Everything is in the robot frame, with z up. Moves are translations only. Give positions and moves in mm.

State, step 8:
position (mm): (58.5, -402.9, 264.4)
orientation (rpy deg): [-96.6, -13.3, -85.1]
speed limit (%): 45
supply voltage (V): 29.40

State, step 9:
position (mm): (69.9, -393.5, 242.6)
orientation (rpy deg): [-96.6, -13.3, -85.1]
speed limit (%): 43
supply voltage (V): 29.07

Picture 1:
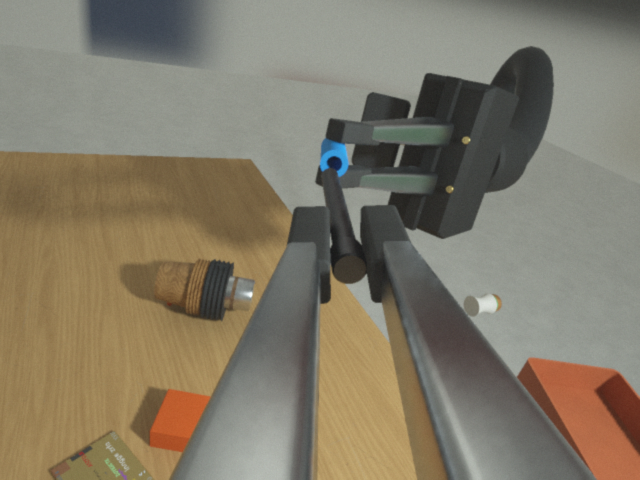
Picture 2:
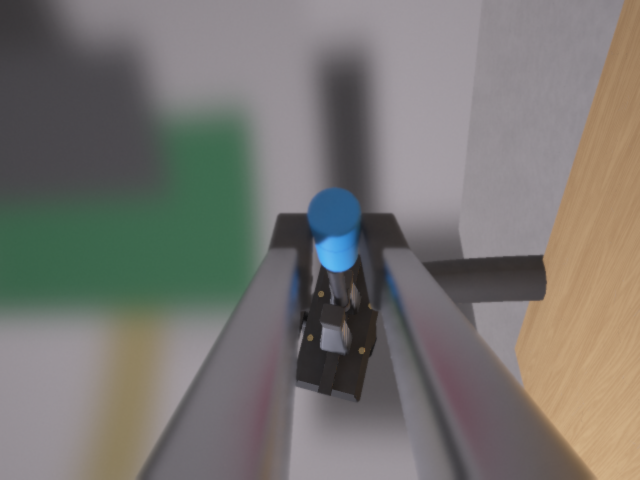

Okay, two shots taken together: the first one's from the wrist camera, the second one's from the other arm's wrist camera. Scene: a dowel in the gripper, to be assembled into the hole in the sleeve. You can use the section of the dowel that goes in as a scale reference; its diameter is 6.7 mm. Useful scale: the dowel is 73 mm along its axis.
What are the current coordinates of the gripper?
(69.9, -393.5, 242.6)
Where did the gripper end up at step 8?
(58.5, -402.9, 264.4)
